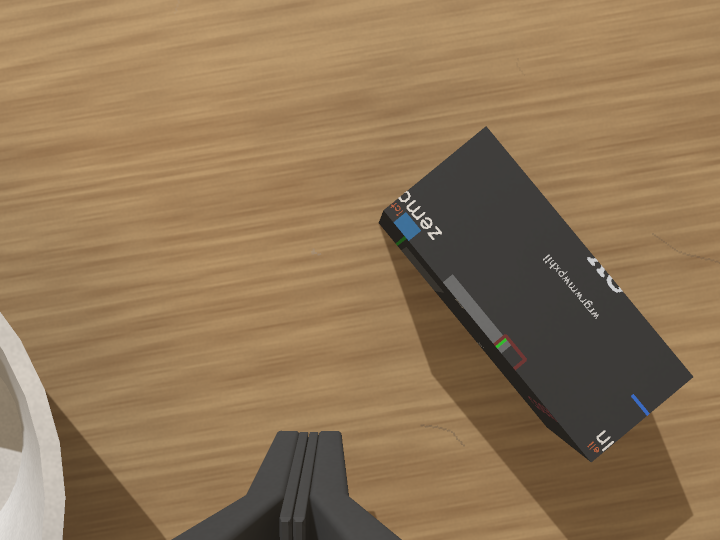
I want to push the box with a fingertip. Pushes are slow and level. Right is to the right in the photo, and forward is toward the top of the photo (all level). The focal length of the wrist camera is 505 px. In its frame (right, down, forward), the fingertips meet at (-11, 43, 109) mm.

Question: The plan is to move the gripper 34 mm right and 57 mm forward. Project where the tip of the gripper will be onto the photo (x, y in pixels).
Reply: (467, 204)

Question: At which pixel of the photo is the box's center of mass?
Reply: (519, 291)

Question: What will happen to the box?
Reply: It slides, and turns clockwise by about 35° (seen from above).

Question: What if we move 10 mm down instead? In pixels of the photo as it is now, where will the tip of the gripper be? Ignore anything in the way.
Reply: (313, 453)

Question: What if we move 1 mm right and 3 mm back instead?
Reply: (314, 485)

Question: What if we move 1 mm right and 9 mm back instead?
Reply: (315, 510)

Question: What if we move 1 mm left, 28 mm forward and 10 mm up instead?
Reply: (301, 344)
